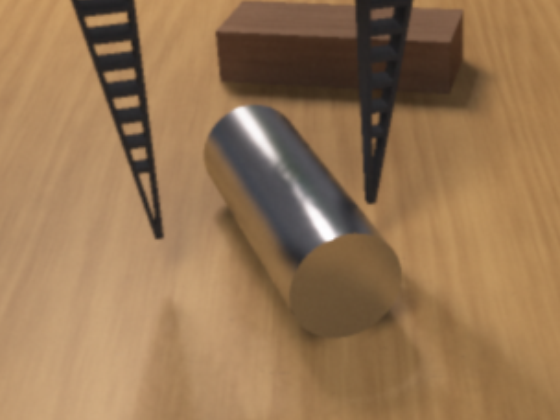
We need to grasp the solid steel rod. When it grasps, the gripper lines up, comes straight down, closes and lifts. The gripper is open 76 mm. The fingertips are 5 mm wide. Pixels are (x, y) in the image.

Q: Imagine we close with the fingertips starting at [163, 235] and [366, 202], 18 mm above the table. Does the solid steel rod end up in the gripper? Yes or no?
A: Yes
